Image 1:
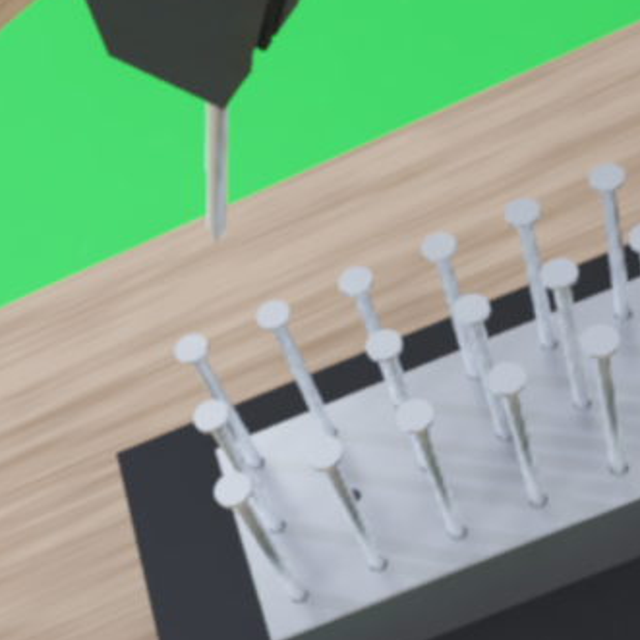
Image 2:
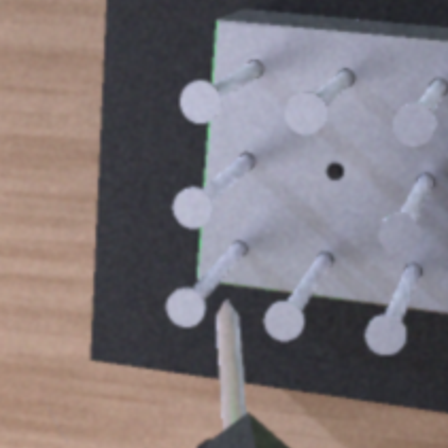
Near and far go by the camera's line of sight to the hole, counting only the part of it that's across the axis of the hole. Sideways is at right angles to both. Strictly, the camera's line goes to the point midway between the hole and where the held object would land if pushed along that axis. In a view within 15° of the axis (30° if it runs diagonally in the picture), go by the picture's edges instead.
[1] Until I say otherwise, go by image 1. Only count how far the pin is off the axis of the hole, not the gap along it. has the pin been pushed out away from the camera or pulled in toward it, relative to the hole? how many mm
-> pulled in toward the camera, 2 mm
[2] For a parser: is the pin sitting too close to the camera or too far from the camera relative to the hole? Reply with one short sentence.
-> It is too close to the camera.
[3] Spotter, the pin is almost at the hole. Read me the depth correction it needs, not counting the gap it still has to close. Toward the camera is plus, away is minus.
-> -2 mm
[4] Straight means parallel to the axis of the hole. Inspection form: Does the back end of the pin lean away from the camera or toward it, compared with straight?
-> The back end leans 16° toward the camera.
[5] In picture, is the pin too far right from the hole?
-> No
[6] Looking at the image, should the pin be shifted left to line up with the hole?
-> No
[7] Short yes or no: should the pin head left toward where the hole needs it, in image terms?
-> No
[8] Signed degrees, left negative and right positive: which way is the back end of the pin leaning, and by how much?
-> +14°
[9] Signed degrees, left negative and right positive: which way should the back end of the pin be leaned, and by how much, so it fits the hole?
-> -14°
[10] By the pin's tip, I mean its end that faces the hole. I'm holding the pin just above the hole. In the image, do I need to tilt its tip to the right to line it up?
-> Yes
